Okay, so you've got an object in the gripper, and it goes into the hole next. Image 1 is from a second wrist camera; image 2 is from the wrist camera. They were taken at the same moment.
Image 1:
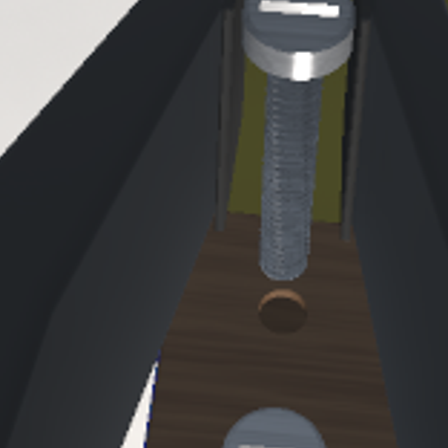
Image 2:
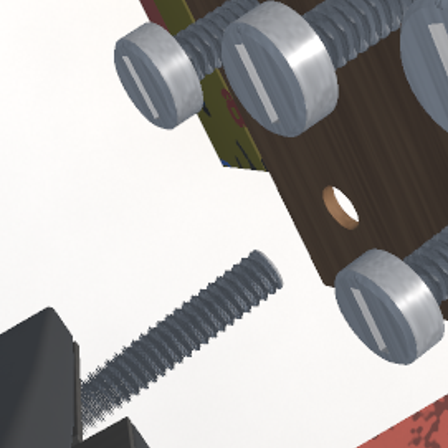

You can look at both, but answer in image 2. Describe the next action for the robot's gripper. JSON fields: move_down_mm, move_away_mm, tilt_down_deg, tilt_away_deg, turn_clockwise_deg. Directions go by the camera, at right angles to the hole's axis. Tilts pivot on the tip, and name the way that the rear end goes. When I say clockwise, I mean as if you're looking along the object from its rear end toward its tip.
{"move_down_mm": -0.8, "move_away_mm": -0.4, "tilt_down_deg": -1, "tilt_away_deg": -5, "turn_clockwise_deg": 0}
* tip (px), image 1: (283, 262)
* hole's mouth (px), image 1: (283, 311)
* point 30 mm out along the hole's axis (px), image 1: (303, 180)
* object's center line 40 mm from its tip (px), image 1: (297, 30)
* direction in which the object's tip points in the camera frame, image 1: [-0.07, 0.69, 0.72]
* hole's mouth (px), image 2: (340, 208)
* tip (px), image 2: (269, 268)
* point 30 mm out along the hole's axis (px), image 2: (150, 346)
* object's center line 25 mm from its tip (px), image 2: (105, 390)
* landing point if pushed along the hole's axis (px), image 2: (343, 214)
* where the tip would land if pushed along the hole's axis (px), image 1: (276, 310)
